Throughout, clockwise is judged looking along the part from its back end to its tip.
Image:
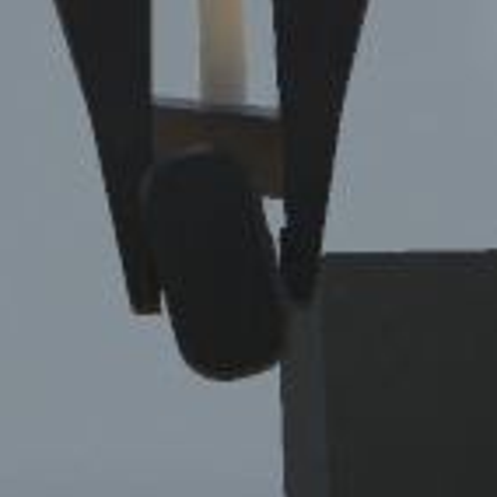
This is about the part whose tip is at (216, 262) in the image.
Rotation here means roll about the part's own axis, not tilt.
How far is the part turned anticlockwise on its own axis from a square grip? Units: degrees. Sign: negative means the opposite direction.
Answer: -13.5
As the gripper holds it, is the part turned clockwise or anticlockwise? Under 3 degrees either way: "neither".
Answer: clockwise
